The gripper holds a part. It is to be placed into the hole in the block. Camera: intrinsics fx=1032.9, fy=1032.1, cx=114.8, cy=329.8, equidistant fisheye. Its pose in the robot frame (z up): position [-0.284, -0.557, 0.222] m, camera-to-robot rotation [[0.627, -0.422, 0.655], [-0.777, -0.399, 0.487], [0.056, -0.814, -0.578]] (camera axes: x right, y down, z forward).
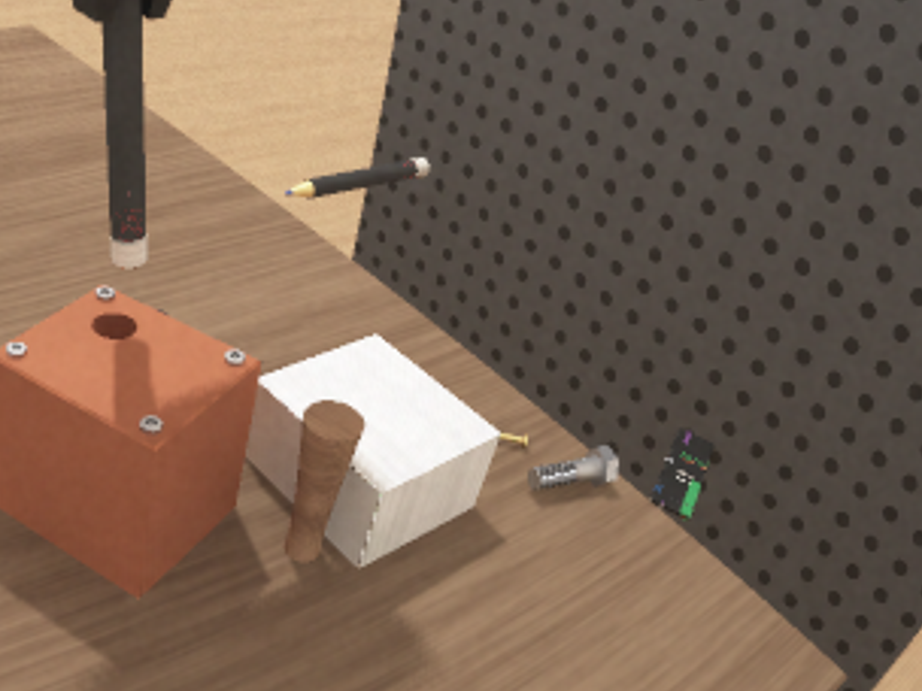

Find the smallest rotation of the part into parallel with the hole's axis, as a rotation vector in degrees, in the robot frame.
[3, 4, 0]
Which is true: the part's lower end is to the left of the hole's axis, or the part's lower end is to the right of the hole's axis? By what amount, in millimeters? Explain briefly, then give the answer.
Lower end at (129, 261), hole at (114, 325)
Gap along the axis ≈ 20.4 mm
Pushed straight in, it lands at (124, 323)
Its miss has a component of 9.8 px right
Scale that way ≈ 3.58 px/mm
Offset = 9.8 / 3.58 = 2.7 mm
Answer: Right, 2.7 mm
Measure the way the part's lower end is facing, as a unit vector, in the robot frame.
[0.07, -0.06, -1.00]
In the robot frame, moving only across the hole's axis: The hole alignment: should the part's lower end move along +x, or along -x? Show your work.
Move right ≈ -2.7 mm, along [0.59, -0.81, 0.00]
Move to the far side ≈ -1.6 mm, along [0.81, 0.59, 0.00]
x: -2.7 × 0.59 + -1.6 × 0.81 = -2.9 mm
Answer: -x
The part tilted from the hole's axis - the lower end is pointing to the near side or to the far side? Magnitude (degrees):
Far side, 1°
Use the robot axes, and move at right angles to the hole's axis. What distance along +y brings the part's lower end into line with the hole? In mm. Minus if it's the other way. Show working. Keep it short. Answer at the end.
Move right ≈ -2.7 mm, along [0.59, -0.81, 0.00]
Move to the far side ≈ -1.6 mm, along [0.81, 0.59, 0.00]
y: -2.7 × -0.81 + -1.6 × 0.59 = 1.2 mm
Answer: 1.2
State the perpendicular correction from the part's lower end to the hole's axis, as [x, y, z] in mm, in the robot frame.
[-2.9, 1.3, 0.0]
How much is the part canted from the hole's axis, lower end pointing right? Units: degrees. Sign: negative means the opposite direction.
5
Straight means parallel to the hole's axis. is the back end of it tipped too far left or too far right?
left
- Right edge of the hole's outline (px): (137, 327)
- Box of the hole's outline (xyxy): [91, 313, 137, 339]
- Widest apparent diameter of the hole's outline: 46 px
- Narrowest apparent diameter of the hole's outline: 26 px
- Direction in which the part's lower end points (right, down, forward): [0.03, 0.80, 0.60]
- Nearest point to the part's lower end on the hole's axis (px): (118, 263)
